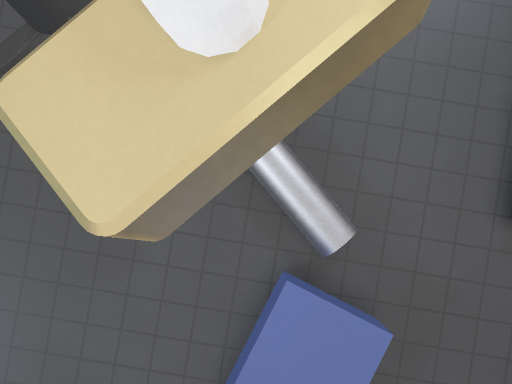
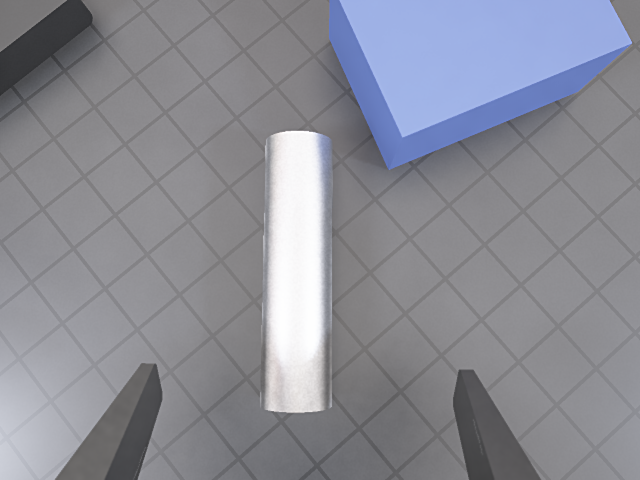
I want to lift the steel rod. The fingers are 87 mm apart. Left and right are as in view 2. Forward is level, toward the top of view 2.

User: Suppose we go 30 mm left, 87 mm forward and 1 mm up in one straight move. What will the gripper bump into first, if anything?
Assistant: Nothing
